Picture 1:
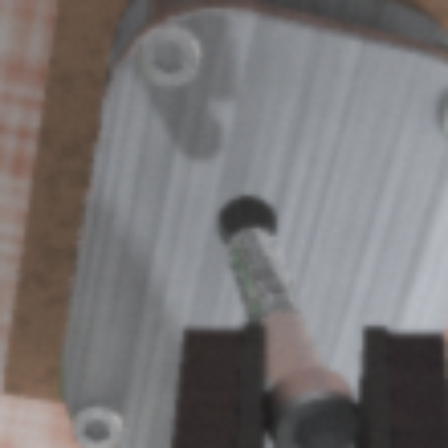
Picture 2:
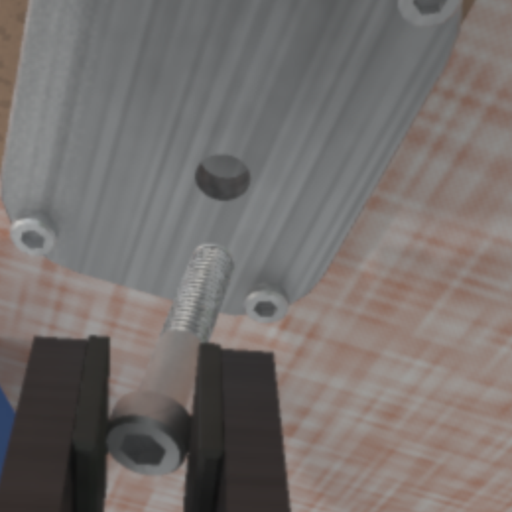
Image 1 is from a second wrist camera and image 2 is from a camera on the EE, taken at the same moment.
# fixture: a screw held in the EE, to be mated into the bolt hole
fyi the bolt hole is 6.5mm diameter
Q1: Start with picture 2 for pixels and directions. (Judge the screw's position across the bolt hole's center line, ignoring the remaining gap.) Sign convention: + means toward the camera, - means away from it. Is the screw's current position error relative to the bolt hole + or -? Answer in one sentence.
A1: The error is -.
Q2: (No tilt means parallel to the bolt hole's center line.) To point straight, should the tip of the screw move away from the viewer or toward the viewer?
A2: toward
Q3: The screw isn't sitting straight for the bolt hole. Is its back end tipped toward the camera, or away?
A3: Toward
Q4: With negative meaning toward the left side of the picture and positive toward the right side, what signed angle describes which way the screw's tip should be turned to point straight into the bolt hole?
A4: -8°
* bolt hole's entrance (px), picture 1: (247, 224)
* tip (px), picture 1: (250, 248)
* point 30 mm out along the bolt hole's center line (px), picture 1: (263, 363)
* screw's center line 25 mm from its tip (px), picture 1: (305, 399)
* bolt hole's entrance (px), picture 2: (222, 178)
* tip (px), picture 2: (213, 261)
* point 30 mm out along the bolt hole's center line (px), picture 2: (196, 371)
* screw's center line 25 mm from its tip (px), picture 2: (155, 416)
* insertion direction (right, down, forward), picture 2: [0.11, -0.79, 0.60]
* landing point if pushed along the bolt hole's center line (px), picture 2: (222, 195)
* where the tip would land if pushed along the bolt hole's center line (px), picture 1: (245, 202)
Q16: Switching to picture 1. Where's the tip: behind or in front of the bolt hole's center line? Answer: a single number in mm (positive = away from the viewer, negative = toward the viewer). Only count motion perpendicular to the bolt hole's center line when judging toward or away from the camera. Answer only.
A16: -2.5
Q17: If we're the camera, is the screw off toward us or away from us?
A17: toward us
